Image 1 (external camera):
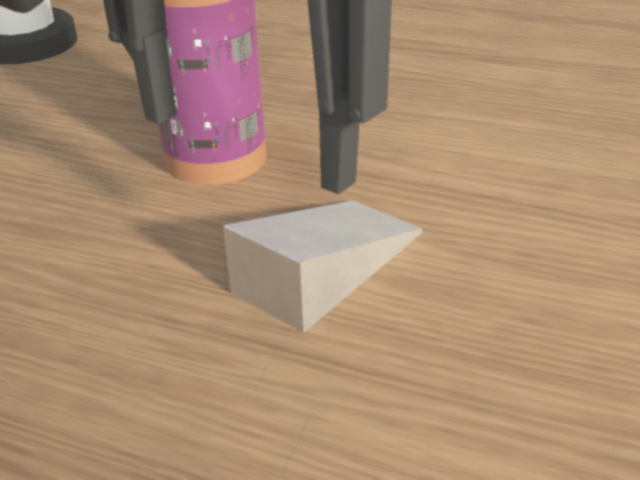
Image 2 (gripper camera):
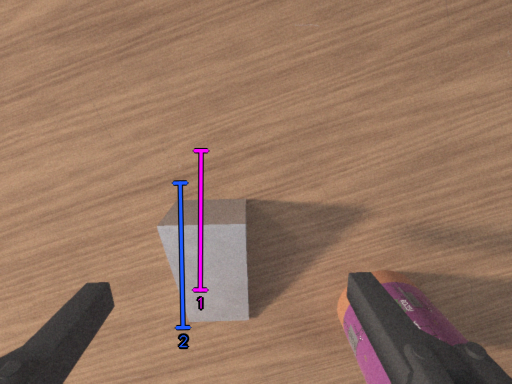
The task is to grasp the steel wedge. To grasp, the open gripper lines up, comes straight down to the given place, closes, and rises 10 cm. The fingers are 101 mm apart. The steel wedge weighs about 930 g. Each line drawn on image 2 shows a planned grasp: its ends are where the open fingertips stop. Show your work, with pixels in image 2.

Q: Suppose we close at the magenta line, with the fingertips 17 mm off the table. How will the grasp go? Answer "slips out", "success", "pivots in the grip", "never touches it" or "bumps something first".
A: Open fingertips: (200, 289) and (201, 150)
Way in: a finger hits the steel wedge at (191, 291).
Answer: bumps something first
